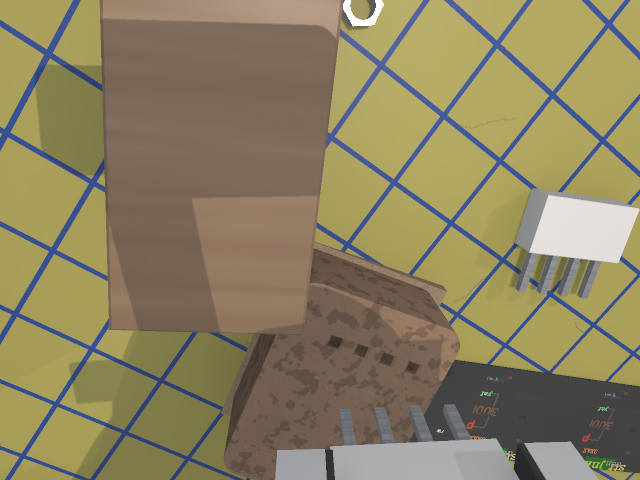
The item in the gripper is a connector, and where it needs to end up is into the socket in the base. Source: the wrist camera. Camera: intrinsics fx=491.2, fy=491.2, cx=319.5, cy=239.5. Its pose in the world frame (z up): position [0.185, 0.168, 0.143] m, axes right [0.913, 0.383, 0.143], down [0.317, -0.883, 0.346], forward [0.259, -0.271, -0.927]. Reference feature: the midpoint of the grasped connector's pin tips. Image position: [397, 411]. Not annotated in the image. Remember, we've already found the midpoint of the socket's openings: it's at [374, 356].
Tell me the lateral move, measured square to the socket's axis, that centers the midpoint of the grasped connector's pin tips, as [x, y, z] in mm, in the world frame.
[-0.1, -1.7, 0.0]

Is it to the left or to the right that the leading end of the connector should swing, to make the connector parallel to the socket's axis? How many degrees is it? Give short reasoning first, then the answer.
Leading end at [397, 411]
10 mm back along its center line: [406, 442]
If it were straight, that would be at [407, 442]
The difference has a component of 0.4 px to the left
At about 4.78 px/mm, that's 0.4 / 4.78 = 0.1 mm
Its back end leans asin(0.1 / 10) = 1° that way, so its leading end points to the right
So: 1° left

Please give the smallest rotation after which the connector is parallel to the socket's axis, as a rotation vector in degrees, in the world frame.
[0, 1, 0]

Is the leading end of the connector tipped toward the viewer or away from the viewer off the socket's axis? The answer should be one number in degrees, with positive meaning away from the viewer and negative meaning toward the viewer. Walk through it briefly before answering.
If it were straight, the connector would be seen about 40° from end-on
It's seen about 39° from end-on
Its back end leans 40 - 39 = 1° toward the viewer, so its leading end points away from the viewer
So: 1

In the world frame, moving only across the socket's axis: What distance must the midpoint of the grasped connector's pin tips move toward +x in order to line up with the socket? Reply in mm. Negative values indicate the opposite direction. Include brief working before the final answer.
Move to the right ≈ -1.2 mm, along [0.76, 0.64, 0.06]
Move away from the viewer ≈ 1.2 mm, along [0.64, -0.76, 0.05]
x: -1.2 × 0.76 + 1.2 × 0.64 = -0.1 mm
So: -0.1

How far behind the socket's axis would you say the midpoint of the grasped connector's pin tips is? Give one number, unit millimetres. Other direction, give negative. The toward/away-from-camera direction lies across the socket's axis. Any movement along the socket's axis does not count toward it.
-1.2

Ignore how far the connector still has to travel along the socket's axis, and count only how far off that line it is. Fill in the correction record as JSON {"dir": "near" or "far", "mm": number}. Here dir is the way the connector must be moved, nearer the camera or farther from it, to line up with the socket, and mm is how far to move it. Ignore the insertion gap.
{"dir": "far", "mm": 1.2}

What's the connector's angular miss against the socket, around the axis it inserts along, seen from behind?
23 degrees counterclockwise

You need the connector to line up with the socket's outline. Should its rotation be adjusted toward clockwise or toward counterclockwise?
It should be adjusted toward clockwise.
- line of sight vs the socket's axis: 33°
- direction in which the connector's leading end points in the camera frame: [-0.06, -0.32, 0.95]
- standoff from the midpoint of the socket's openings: 25.6 mm
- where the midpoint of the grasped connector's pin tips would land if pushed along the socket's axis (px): [377, 351]
